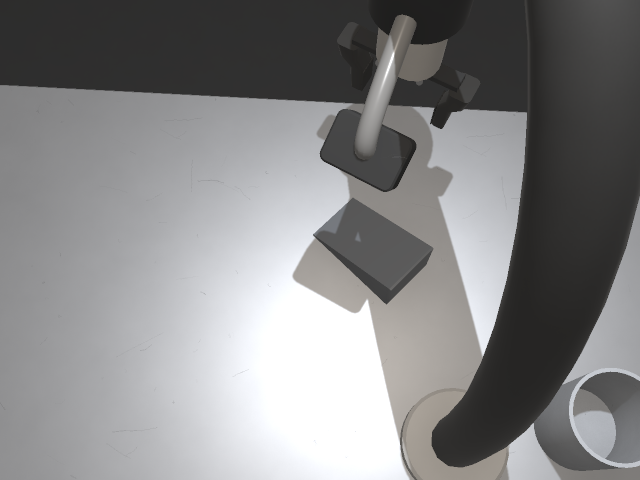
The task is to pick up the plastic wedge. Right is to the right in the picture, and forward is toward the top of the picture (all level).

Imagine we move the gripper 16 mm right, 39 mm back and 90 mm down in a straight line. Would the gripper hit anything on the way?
No.
